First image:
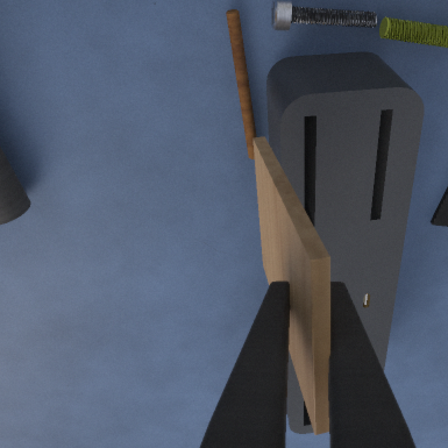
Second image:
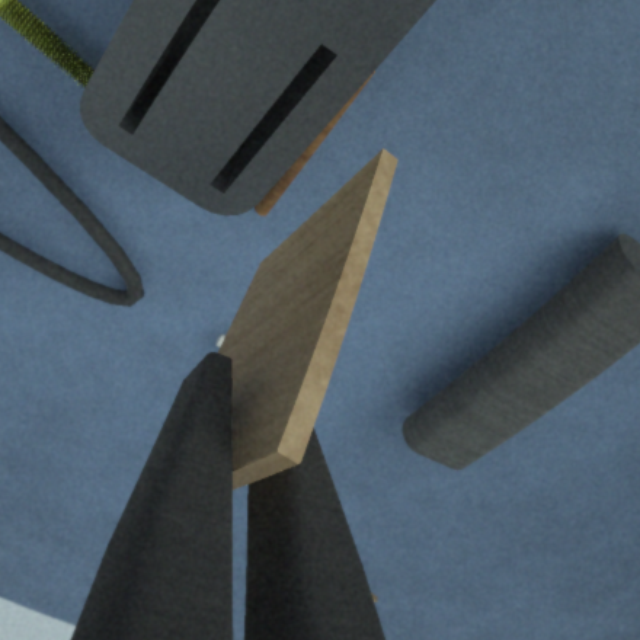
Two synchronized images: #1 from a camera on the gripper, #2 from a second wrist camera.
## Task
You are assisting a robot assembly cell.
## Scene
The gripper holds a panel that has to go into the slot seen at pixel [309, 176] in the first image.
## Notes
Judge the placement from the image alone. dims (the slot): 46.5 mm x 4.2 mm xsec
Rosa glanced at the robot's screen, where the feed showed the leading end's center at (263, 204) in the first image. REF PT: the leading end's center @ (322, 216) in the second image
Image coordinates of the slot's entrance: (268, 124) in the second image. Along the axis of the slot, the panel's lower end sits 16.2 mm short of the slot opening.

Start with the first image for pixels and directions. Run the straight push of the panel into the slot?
No. Swing the panel's back end 5 deg left and 6 deg farther from the camera, pivoting on its leading end. Move the panel 17.7 mm right and 5.2 mm farther from the camera. Then guide it straight in.
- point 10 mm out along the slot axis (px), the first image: (315, 191)
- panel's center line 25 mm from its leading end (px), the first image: (279, 246)
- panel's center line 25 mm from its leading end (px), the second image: (287, 302)
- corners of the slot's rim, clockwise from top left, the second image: (321, 43), (337, 55), (223, 193), (209, 184)
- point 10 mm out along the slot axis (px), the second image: (259, 148)
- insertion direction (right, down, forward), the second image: [0.25, -0.61, 0.75]
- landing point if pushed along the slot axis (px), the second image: (331, 173)
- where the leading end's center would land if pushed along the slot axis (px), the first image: (258, 178)
